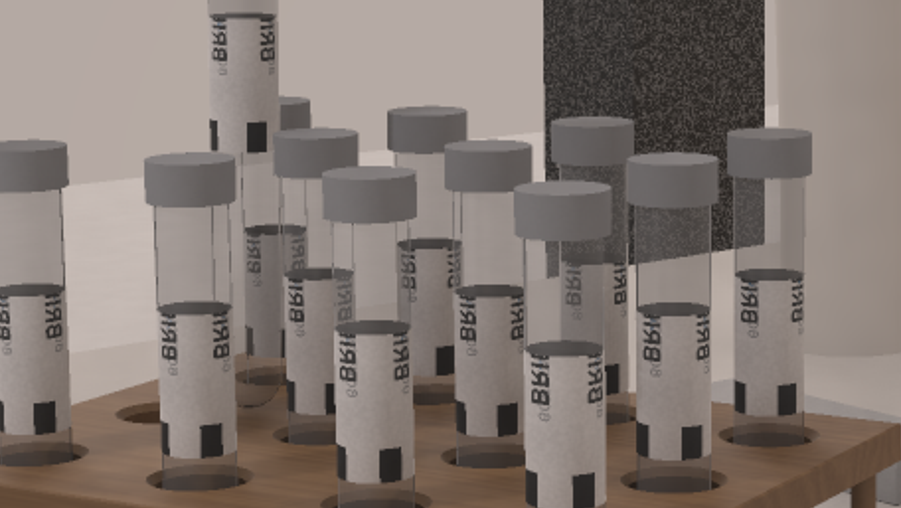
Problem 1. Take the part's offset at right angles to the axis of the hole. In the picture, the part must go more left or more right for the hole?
More left

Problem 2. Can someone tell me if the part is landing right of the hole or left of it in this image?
It's landing right of it.
